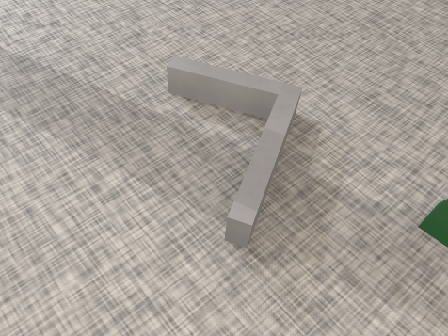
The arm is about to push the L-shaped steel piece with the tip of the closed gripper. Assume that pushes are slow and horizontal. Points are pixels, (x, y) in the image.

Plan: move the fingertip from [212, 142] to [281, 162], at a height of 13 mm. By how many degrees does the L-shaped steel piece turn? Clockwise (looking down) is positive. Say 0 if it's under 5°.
-16

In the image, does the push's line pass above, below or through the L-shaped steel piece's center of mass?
Below it

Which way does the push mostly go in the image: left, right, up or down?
right
